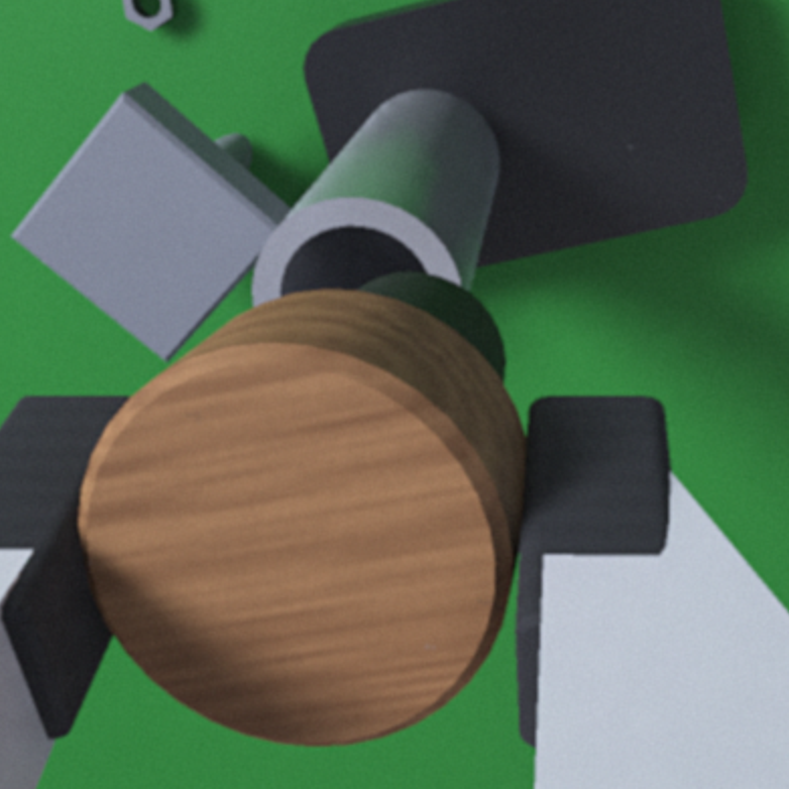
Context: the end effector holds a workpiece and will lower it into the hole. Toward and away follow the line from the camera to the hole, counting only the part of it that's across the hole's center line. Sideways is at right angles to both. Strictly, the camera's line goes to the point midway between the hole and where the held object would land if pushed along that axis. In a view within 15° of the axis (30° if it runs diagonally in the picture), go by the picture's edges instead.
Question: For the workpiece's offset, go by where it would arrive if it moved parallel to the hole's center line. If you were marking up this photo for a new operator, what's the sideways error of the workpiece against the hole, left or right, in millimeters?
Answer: Right, 9 mm
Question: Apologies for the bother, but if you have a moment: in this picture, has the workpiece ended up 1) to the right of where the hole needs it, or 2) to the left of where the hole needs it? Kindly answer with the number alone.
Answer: 1
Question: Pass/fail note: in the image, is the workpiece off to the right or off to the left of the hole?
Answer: Off to the right
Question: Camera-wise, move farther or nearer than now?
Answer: Farther
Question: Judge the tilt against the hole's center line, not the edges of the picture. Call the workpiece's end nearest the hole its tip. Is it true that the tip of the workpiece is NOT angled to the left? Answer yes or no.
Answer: yes
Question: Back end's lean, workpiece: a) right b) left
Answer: b
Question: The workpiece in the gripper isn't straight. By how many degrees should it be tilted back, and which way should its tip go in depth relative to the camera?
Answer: 4.6°, tip toward the camera
